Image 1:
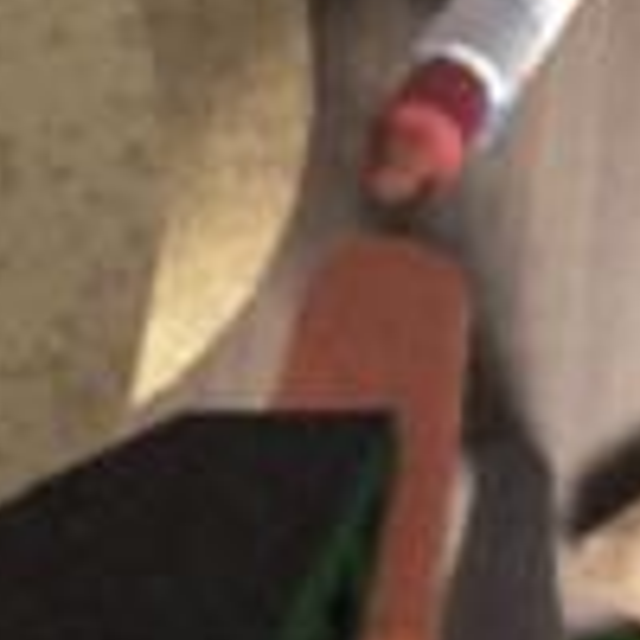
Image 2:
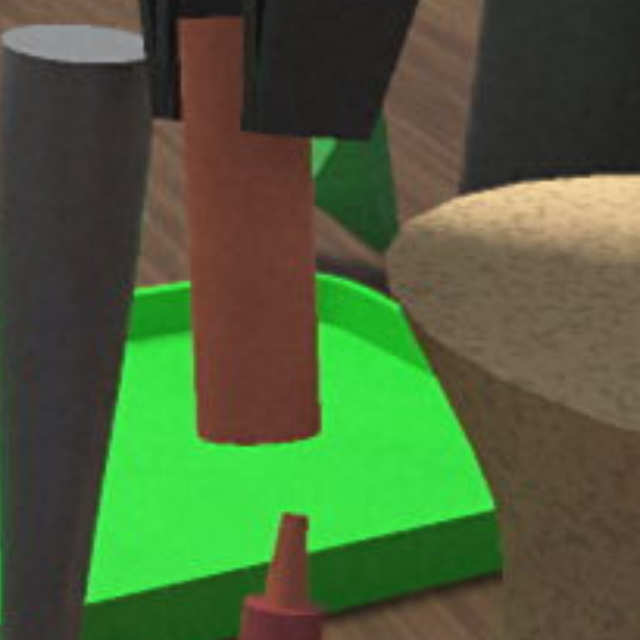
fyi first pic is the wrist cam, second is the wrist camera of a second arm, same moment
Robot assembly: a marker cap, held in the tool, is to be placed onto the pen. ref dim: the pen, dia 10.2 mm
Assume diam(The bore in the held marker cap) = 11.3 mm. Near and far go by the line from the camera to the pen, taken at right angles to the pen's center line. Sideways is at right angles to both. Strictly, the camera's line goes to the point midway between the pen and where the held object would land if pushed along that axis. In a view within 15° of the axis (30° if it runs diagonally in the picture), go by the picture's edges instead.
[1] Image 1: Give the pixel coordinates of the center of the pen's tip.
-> [391, 186]
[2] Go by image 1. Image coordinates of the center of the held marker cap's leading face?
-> [386, 310]
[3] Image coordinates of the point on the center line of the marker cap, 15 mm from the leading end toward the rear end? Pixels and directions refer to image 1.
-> [367, 402]
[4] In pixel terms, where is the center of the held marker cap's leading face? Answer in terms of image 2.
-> [258, 435]
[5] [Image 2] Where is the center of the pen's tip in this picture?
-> [294, 515]
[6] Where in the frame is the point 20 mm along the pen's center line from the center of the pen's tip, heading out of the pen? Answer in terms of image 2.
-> [314, 340]
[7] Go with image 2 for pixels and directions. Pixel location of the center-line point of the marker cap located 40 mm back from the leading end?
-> [245, 87]
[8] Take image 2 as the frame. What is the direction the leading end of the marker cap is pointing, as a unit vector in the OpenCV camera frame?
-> [0.05, 0.99, 0.13]
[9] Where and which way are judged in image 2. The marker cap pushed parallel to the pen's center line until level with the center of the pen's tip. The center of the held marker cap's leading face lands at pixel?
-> [251, 498]
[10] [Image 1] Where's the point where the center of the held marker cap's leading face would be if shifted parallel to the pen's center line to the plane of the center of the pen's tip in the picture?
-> [404, 275]
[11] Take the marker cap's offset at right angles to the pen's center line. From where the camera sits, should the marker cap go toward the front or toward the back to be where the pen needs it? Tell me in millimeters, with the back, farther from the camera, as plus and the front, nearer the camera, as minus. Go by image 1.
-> -7.1 mm
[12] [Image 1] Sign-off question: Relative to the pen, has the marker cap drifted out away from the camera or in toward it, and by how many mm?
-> Out away from the camera, 7.1 mm
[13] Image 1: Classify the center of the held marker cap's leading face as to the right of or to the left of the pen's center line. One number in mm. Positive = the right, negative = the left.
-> 5.2
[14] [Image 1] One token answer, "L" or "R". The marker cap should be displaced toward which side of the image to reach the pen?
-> L
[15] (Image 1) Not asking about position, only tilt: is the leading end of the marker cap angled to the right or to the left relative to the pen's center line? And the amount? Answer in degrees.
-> left, 8°
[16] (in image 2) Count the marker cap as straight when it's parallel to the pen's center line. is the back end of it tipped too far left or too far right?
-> left
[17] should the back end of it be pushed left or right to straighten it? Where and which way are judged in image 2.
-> right
